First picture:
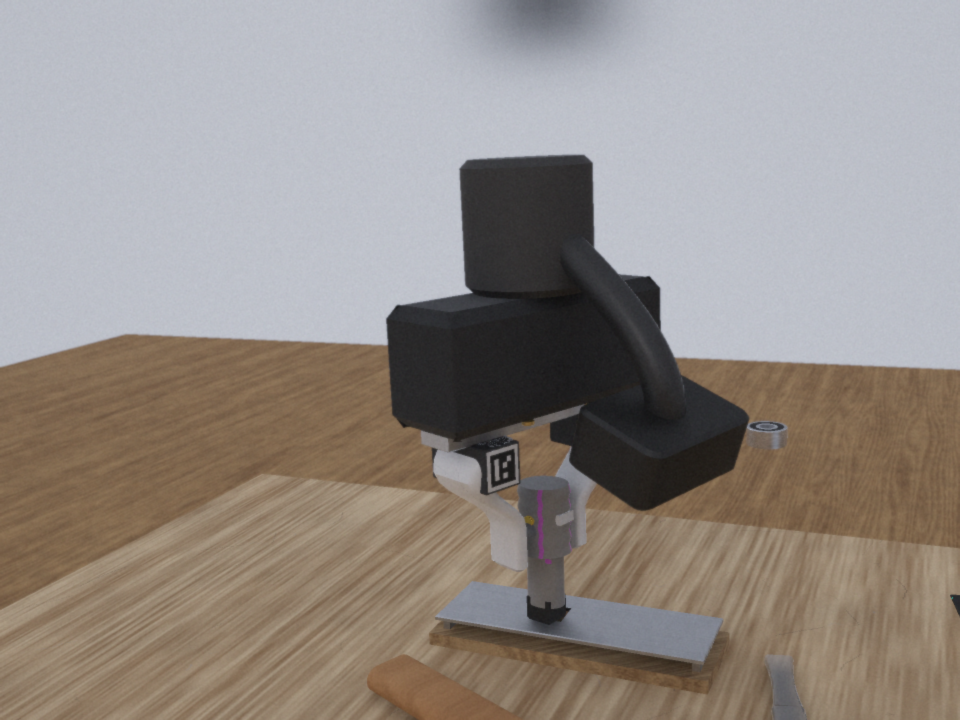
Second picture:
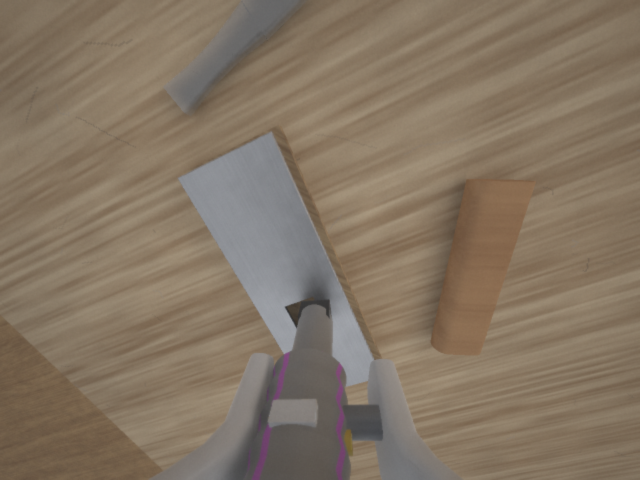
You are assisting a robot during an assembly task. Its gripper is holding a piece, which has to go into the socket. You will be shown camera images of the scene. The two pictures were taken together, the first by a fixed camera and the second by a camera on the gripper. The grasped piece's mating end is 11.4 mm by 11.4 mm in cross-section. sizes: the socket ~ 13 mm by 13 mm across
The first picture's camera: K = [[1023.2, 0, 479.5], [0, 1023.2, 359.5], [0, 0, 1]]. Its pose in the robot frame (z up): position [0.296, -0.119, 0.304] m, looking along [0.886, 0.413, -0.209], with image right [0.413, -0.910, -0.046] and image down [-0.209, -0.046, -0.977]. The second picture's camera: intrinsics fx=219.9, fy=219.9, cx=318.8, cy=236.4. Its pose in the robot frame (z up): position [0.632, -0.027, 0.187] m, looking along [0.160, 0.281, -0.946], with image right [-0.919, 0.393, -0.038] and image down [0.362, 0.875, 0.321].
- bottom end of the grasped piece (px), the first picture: (546, 617)
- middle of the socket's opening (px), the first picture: (551, 612)
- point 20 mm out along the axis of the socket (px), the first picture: (550, 567)
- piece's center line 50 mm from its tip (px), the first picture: (544, 501)
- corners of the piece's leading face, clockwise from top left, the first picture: (529, 618), (544, 610), (563, 616), (549, 625)
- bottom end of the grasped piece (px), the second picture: (317, 310)
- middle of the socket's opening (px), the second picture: (305, 314)
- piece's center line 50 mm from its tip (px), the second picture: (297, 475)
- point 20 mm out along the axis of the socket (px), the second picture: (299, 353)
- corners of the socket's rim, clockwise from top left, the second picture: (284, 306), (313, 296), (325, 321), (297, 330)
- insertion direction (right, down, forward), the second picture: [0.04, -0.32, 0.95]
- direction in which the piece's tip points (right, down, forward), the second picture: [0.07, -0.33, 0.94]
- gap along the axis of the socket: 0.4 mm
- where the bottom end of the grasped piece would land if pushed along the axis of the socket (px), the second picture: (317, 309)
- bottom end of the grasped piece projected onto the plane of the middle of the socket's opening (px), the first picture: (546, 618)

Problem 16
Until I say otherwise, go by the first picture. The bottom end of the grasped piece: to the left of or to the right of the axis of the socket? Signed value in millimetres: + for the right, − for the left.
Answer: -2.1

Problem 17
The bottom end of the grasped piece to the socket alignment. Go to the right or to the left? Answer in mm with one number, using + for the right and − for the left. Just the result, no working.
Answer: 2.1

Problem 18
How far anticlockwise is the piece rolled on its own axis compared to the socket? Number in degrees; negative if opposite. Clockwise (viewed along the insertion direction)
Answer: -16

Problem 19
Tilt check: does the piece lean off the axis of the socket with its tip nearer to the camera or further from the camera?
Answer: nearer

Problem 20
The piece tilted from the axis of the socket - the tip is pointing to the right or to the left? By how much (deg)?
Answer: left, 1 degree

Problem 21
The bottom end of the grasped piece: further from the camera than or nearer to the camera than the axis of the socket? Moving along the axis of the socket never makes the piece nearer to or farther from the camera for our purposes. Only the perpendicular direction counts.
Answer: nearer

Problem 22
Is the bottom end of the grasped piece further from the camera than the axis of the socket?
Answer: no

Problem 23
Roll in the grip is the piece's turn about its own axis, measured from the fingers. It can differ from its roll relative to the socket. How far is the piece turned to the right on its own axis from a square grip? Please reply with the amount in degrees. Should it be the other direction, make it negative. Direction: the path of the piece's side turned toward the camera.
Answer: 9

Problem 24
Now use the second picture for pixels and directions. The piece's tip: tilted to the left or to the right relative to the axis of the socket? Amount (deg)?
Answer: right, 2 degrees

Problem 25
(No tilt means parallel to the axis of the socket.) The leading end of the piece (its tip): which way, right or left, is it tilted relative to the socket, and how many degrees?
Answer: Right, 2°
